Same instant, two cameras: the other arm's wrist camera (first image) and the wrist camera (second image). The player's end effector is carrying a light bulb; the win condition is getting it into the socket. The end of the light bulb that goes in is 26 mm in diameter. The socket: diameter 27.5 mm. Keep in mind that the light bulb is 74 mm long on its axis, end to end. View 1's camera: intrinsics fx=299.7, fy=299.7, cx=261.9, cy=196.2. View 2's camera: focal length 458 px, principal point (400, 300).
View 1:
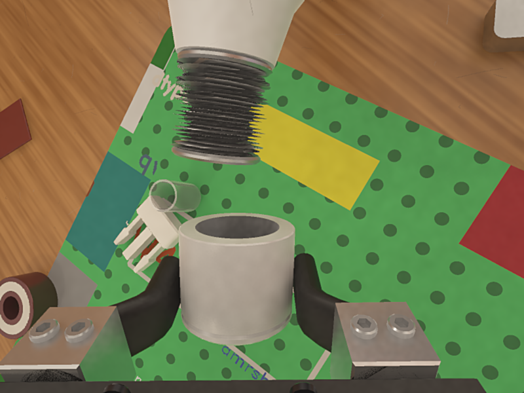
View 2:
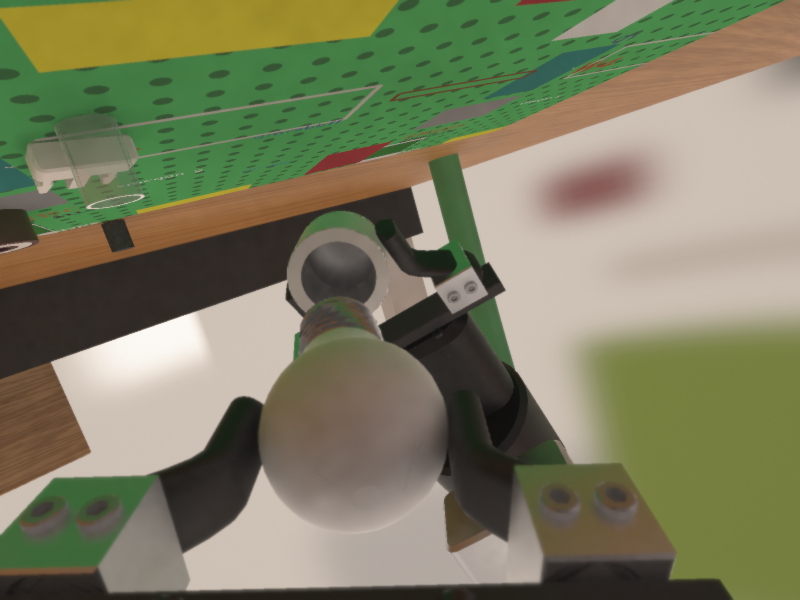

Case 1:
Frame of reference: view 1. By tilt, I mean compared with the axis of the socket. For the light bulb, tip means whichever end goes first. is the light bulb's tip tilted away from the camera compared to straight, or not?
yes

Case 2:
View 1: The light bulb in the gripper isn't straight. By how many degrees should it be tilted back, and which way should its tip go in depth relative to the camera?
4°, tip toward the camera

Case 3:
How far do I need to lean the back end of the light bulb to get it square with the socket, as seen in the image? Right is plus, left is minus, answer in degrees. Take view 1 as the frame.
-6°

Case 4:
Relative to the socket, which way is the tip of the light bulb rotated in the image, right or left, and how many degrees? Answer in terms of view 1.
Left, 6 degrees

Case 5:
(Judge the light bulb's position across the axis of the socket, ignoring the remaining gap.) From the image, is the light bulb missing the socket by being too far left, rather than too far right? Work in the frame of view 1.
Yes

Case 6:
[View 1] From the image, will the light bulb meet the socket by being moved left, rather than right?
No

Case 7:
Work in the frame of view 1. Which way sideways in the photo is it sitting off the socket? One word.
left

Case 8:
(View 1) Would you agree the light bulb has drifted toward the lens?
Yes

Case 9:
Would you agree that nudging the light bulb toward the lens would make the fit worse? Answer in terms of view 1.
Yes
